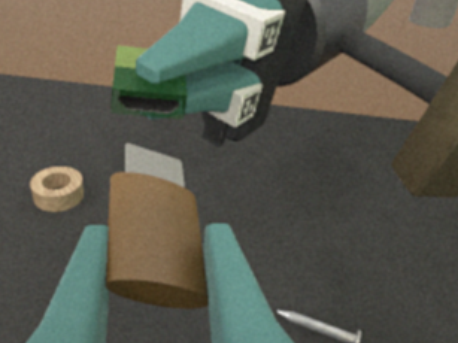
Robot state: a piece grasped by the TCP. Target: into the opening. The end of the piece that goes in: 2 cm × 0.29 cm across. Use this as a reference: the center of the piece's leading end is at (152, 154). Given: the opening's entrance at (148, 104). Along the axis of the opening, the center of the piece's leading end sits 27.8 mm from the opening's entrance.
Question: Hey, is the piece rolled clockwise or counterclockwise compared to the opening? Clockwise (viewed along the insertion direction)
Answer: clockwise
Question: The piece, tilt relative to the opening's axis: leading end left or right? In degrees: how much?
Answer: left, 2°
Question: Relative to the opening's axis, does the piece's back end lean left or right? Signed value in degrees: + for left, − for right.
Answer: -2
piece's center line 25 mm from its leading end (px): (155, 210)
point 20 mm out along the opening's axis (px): (148, 136)
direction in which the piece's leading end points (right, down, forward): [-0.06, -0.70, 0.71]
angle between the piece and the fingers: 2°
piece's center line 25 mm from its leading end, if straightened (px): (152, 209)
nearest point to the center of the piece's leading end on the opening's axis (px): (148, 150)
